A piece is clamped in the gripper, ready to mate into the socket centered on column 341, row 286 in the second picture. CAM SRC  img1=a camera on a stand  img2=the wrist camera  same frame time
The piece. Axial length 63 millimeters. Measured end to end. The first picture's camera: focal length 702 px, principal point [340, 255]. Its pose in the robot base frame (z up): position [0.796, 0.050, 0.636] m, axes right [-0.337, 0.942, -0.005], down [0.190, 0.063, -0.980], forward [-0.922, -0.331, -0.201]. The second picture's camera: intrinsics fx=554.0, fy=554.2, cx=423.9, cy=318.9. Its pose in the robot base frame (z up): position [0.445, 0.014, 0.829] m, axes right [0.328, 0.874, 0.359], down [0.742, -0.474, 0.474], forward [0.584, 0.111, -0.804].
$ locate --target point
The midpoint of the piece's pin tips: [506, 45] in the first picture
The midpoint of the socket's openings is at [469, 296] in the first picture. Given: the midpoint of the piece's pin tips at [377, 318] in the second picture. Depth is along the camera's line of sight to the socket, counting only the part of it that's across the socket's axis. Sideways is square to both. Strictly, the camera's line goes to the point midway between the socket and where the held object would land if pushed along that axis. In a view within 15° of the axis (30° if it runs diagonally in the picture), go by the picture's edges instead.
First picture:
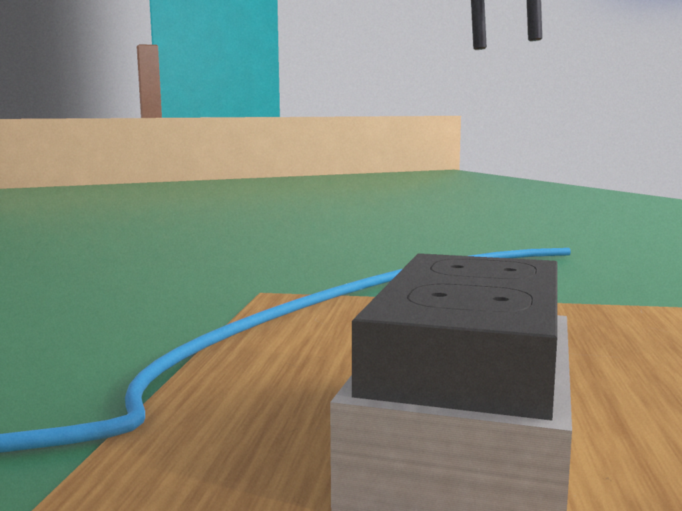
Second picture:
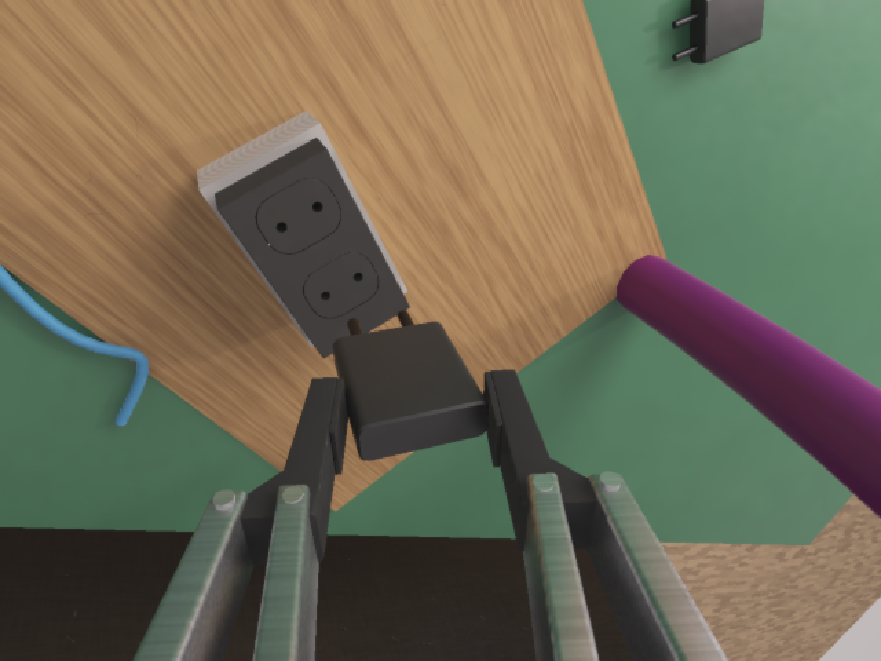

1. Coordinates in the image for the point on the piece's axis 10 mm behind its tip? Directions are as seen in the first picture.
[505, 12]
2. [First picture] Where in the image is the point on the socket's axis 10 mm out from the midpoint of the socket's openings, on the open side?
[470, 265]
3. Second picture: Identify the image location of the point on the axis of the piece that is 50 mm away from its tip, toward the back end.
[413, 403]
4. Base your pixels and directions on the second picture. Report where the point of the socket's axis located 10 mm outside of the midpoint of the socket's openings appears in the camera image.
[346, 295]
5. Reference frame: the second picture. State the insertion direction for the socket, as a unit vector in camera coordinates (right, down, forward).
[-0.36, -0.47, 0.80]
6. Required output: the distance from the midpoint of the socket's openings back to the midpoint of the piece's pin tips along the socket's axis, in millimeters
77 mm
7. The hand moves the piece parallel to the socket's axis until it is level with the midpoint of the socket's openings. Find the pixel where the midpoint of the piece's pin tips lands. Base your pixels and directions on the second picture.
[331, 243]
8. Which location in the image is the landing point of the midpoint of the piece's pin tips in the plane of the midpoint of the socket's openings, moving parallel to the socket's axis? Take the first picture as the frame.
[497, 281]
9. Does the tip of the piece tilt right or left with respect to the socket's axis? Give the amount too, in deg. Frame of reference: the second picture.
Right, 5 degrees
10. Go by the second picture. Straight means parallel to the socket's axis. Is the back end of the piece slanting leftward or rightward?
It slants leftward.
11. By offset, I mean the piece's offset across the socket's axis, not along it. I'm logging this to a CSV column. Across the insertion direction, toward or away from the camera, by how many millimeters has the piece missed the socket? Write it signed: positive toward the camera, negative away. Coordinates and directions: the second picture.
24
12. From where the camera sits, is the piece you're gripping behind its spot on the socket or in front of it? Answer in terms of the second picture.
In front
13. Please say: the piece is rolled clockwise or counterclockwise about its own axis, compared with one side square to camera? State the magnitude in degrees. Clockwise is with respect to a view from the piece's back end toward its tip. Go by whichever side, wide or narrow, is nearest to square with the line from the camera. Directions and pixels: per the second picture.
Clockwise, 16 degrees
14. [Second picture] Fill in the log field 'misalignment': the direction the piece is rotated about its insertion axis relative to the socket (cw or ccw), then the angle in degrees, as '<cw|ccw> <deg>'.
cw 22
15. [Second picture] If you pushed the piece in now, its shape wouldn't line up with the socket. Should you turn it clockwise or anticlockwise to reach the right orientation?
Turn it anticlockwise.
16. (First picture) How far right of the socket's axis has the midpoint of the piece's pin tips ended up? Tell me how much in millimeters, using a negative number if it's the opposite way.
9
